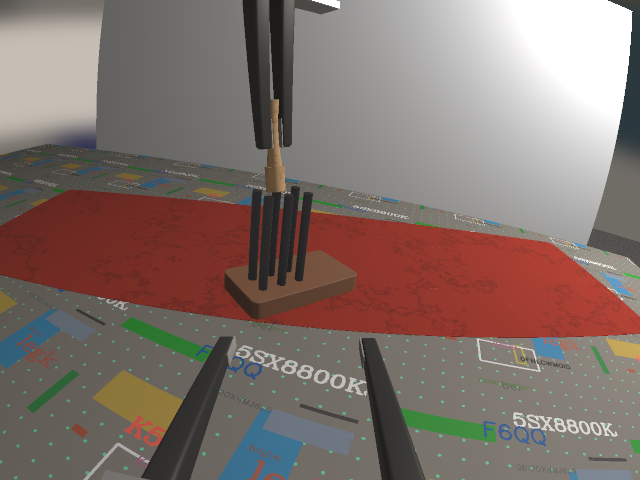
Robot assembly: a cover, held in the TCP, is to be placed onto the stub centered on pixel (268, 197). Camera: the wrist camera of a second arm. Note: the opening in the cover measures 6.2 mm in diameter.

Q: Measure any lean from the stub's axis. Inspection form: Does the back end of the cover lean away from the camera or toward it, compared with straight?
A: The back end leans 6° away from the camera.

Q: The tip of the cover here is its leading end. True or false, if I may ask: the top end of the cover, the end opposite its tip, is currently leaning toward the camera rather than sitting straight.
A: False

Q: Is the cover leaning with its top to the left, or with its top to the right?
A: Top to the left

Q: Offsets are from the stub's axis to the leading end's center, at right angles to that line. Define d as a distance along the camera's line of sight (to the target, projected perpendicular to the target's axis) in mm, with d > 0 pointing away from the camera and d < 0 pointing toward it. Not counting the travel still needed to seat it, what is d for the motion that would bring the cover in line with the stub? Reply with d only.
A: -3.7

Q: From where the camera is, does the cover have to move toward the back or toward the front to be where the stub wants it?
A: front

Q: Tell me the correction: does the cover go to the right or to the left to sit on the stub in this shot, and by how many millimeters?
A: To the left, 3.7 millimeters
